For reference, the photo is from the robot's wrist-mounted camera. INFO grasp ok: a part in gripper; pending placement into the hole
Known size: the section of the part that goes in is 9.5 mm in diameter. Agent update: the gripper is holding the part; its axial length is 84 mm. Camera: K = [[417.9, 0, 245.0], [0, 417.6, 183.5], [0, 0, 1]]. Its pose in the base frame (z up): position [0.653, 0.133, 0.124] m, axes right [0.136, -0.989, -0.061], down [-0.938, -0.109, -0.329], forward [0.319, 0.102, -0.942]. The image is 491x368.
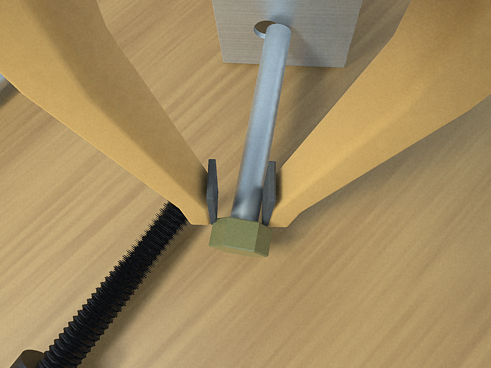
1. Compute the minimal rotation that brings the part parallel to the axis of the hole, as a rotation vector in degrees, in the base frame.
[0, 3, 5]

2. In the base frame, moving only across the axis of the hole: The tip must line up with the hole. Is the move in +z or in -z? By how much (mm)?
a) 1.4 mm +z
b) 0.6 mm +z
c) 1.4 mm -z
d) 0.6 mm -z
c

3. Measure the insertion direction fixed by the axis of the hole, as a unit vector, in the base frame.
[1.00, 0.04, 0.00]

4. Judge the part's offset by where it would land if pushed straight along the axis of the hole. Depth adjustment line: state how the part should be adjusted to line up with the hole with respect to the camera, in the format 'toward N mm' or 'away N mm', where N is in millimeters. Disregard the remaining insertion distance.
away 1.6 mm

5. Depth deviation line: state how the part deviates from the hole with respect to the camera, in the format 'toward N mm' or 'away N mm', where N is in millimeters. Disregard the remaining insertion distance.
toward 1.6 mm

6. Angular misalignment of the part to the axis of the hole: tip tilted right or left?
Right

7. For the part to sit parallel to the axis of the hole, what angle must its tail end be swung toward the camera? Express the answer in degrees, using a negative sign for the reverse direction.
4

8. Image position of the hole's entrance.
x=267, y=30

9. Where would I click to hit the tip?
x=278, y=31

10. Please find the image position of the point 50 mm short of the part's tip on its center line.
x=256, y=155

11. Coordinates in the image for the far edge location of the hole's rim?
x=266, y=38

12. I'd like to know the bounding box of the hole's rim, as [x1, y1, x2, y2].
[253, 20, 280, 38]

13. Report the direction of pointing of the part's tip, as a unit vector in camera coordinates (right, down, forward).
[0.18, -0.95, 0.26]

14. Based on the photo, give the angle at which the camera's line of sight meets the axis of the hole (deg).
51 degrees

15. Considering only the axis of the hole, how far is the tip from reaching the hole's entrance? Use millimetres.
1.8 mm

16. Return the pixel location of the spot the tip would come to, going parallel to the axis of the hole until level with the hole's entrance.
x=279, y=28

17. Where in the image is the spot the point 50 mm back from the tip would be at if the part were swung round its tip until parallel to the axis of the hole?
x=268, y=153
